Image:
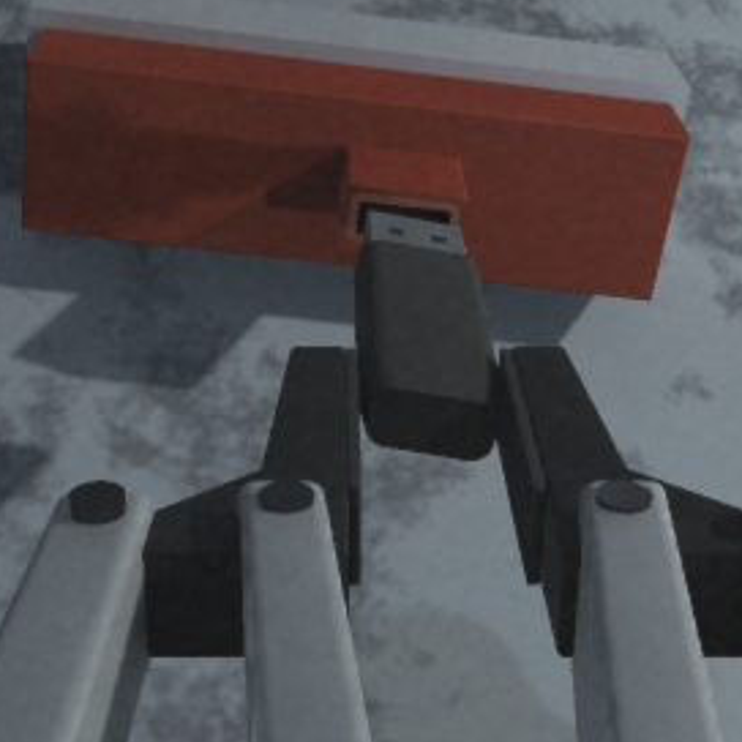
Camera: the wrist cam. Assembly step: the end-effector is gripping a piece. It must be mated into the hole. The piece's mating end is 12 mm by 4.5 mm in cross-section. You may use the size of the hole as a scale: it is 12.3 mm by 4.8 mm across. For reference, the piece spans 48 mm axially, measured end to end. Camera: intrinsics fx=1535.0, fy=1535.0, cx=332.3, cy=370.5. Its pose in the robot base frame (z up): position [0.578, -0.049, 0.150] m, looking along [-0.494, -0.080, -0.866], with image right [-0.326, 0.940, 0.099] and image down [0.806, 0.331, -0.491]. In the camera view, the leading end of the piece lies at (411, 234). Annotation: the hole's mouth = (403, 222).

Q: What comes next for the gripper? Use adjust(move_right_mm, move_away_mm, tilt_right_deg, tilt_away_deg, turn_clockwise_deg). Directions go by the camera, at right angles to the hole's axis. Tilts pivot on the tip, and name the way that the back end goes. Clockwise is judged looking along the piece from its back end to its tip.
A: adjust(-0.9, 3.5, 0, 0, -4)
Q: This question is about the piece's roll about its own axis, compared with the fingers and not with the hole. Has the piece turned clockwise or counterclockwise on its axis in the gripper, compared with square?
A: Clockwise
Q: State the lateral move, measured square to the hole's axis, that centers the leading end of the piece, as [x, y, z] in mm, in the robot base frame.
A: [1.9, 0.4, -3.0]
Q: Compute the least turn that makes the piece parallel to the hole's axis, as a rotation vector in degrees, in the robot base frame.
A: [0, 0, 0]
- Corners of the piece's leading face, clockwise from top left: (368, 209), (462, 226), (454, 259), (360, 242)
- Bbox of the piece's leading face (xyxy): [360, 209, 462, 259]
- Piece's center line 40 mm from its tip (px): (428, 385)
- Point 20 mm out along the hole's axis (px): (408, 284)
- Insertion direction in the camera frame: [0.01, -0.46, 0.89]
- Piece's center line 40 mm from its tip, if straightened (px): (426, 385)
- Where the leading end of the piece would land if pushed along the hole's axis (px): (407, 197)
